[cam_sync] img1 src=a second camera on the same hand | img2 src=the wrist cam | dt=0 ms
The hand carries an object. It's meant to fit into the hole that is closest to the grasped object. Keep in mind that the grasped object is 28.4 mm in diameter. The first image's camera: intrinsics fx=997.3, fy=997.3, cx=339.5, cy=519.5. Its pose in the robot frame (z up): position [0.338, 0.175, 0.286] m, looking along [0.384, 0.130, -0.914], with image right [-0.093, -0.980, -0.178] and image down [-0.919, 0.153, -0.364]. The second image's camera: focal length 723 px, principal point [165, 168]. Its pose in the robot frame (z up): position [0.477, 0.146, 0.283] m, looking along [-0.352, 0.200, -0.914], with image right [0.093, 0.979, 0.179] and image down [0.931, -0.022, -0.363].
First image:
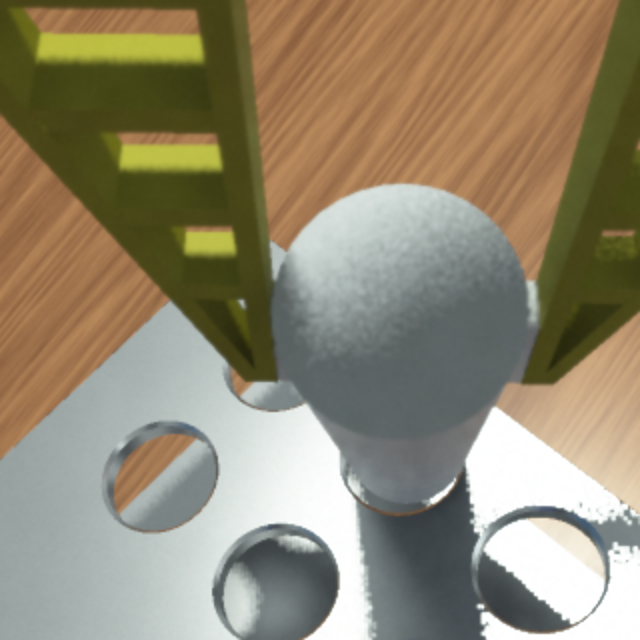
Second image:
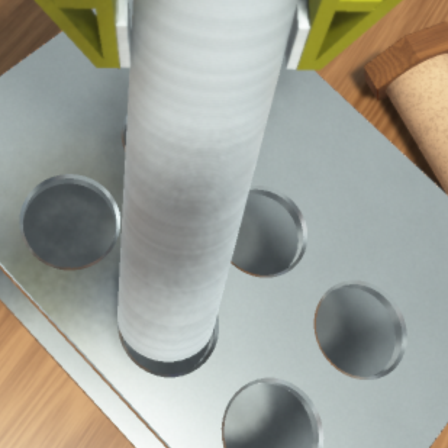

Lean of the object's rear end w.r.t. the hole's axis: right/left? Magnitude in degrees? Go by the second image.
Left, 5°
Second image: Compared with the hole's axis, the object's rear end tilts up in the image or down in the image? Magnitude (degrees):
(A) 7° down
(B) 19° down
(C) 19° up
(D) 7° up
C
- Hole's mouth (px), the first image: [401, 456]
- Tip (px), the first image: [407, 443]
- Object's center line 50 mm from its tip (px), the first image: [405, 412]
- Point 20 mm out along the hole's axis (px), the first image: [390, 418]
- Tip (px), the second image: [166, 316]
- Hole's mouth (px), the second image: [168, 324]
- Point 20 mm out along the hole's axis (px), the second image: [182, 312]
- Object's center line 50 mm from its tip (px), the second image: [182, 211]
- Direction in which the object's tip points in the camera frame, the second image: [-0.07, 0.66, 0.75]
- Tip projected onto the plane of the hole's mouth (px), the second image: [161, 321]
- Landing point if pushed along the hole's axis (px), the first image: [411, 458]
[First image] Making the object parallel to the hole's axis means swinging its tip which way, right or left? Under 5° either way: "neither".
neither
